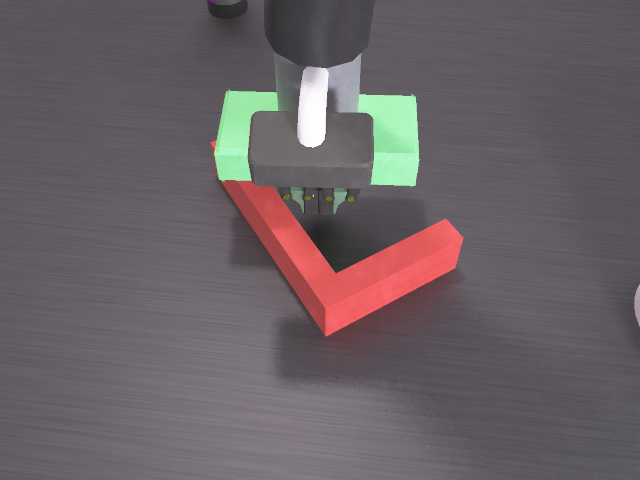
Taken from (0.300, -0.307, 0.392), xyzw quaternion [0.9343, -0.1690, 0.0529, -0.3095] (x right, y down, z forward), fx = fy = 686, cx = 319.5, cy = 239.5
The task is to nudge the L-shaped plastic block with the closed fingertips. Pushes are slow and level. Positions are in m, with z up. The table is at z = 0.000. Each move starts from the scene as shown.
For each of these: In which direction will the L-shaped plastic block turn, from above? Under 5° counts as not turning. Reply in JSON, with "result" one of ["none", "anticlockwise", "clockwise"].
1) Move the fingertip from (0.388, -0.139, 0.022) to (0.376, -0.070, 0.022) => {"result": "clockwise"}
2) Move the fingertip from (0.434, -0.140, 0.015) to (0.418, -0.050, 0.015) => {"result": "anticlockwise"}
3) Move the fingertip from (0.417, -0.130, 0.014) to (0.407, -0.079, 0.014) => {"result": "none"}
